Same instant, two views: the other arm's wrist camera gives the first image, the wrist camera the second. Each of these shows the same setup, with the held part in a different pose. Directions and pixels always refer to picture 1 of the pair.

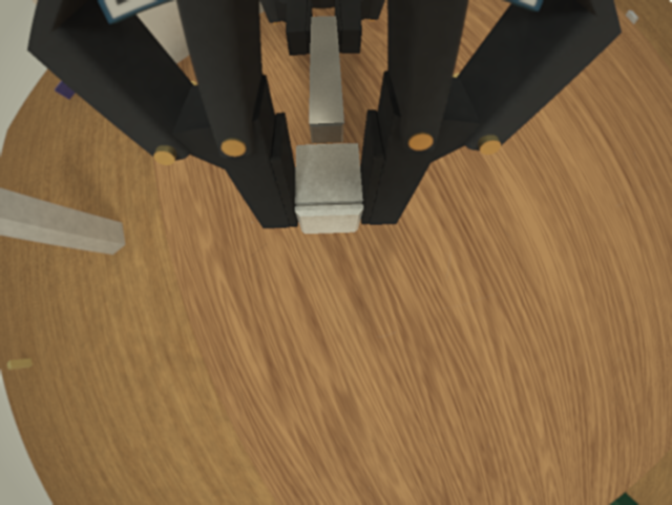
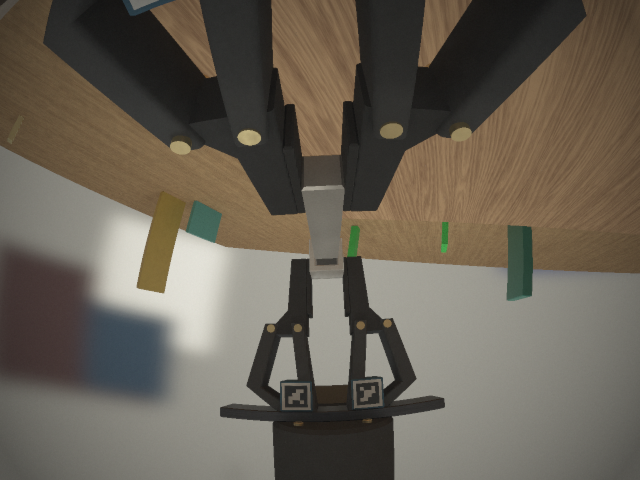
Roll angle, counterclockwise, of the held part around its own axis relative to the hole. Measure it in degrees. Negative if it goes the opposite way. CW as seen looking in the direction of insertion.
0
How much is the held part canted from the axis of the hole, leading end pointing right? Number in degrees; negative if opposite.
0
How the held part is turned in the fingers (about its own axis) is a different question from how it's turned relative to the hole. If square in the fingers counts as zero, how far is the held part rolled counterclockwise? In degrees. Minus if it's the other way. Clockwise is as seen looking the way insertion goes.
0
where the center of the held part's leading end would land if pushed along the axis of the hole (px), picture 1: (327,159)
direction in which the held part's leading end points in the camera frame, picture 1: [0.04, 0.97, -0.22]

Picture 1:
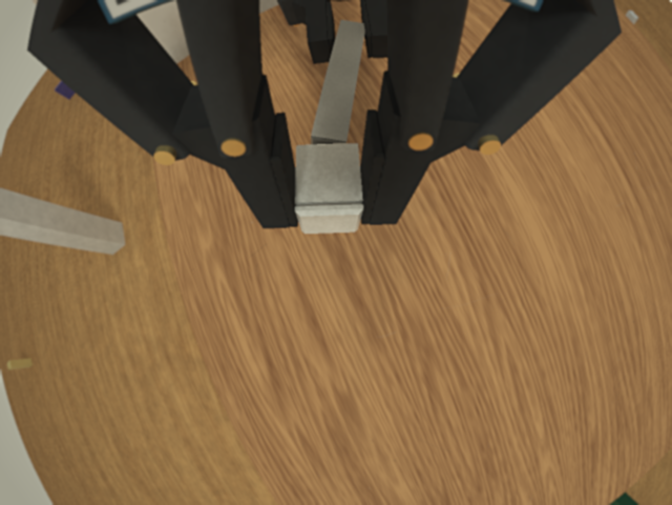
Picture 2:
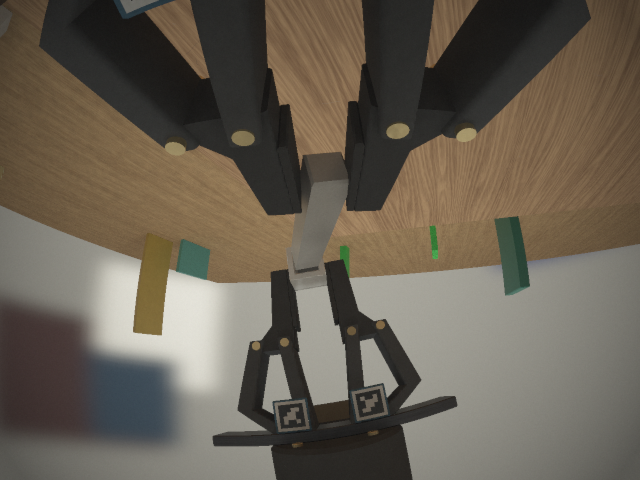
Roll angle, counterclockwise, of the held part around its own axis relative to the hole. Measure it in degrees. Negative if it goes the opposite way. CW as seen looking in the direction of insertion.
4
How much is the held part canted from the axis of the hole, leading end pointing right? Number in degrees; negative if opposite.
-11
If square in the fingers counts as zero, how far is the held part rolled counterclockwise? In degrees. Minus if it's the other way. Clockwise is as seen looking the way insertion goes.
12
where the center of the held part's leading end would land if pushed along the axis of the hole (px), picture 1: (327,159)
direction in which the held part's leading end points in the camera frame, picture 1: [-0.15, 0.97, -0.20]

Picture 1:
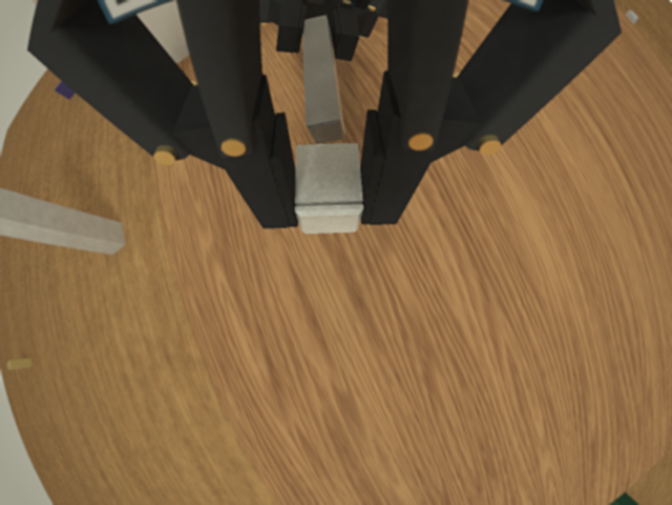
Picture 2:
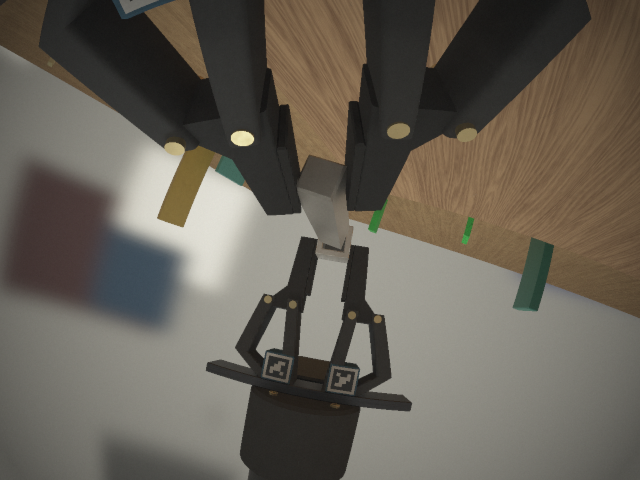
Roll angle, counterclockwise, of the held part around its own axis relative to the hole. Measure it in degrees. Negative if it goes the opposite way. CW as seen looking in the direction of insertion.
-12
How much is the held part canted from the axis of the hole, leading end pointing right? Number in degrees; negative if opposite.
3
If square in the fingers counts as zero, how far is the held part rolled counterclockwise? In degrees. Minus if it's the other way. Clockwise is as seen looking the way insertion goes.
-24
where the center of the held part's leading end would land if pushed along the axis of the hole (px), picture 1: (327,159)
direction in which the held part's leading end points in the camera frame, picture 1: [0.09, 0.97, -0.23]

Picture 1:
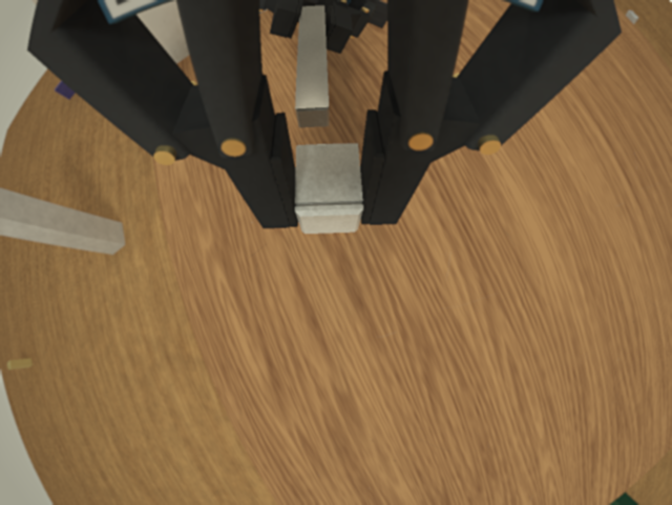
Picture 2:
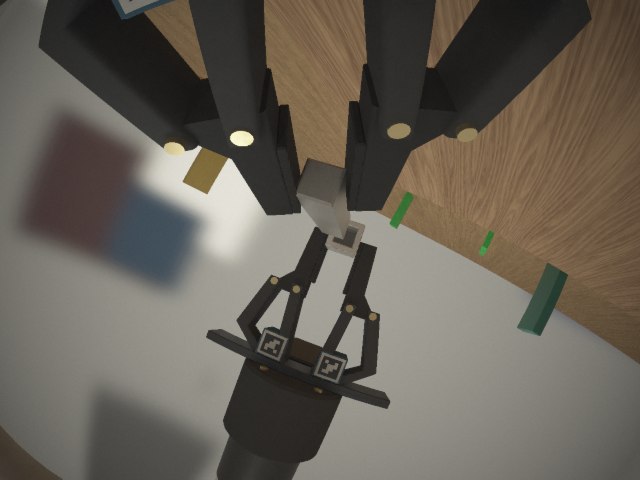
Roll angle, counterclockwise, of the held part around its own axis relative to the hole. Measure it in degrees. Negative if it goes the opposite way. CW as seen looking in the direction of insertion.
0
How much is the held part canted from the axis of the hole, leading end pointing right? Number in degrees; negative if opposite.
1
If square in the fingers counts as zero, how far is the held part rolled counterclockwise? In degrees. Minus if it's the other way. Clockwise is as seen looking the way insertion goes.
-22
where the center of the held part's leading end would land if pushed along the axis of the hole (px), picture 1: (313,159)
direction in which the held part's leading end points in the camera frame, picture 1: [0.04, 0.98, -0.19]

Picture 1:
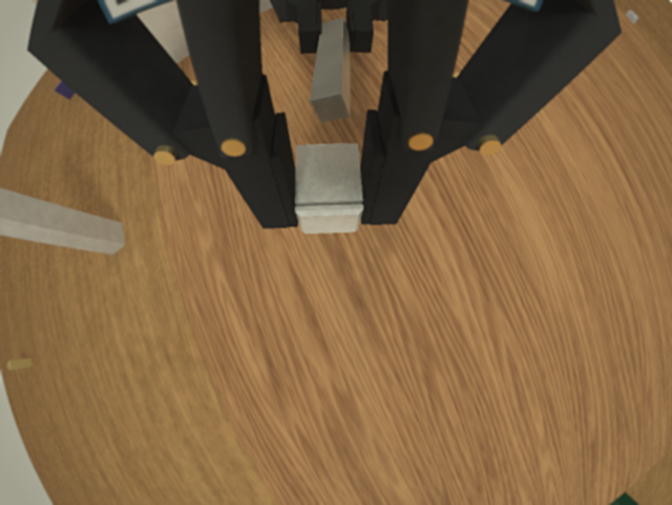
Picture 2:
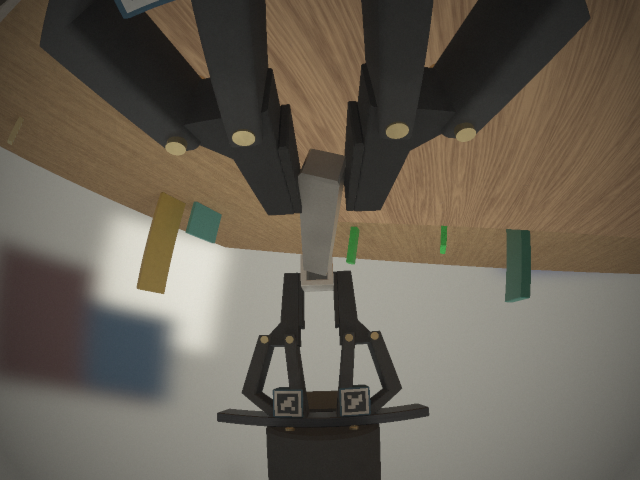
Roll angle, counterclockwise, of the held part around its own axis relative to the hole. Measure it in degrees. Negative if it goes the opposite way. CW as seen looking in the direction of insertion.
-17
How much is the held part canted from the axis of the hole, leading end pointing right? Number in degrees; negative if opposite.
-4
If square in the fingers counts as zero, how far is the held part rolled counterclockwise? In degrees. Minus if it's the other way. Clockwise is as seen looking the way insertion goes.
-17
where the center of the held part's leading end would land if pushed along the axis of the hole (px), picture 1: (332,156)
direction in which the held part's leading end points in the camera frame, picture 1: [-0.03, 0.93, -0.36]

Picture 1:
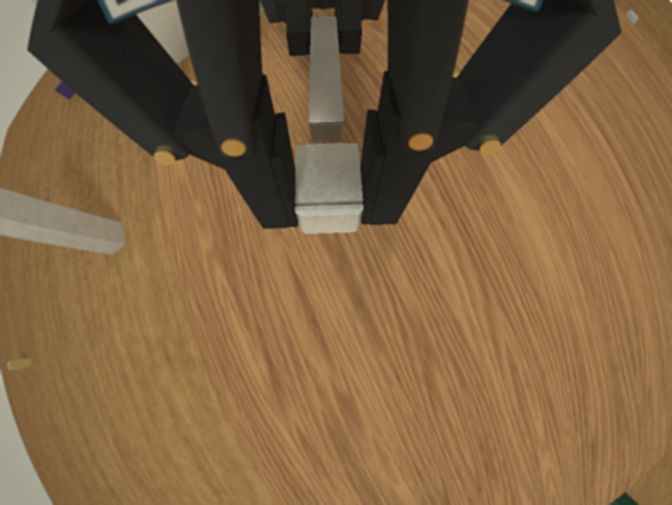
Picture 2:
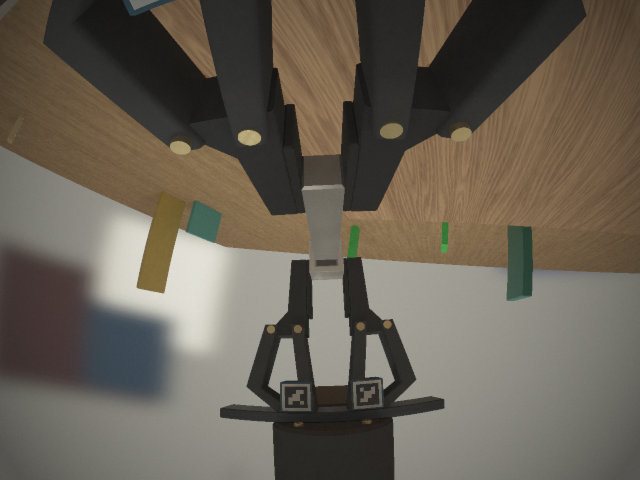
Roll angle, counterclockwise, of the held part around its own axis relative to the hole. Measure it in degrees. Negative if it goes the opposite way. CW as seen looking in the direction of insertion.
0
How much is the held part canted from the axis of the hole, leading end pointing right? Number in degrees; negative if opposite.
0
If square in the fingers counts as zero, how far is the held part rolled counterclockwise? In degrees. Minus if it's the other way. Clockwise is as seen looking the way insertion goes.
0
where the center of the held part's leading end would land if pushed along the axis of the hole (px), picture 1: (327,159)
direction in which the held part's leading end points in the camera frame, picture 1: [0.04, 0.97, -0.23]
